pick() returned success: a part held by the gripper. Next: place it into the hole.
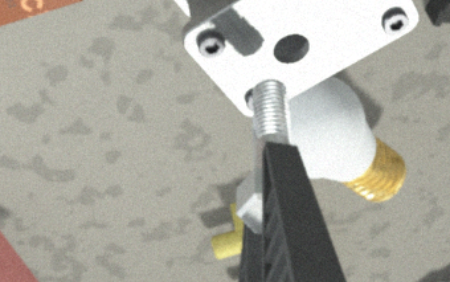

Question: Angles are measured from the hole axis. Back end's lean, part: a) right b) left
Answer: b
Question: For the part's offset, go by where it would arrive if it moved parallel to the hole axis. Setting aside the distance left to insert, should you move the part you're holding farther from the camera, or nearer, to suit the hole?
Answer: Nearer
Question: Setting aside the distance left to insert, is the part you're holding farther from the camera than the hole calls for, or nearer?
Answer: Farther
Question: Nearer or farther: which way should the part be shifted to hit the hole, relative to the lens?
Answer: Nearer
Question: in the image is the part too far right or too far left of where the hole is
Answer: too far left
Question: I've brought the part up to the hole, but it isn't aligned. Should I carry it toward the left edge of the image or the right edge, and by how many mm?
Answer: The right edge, 7.4 mm
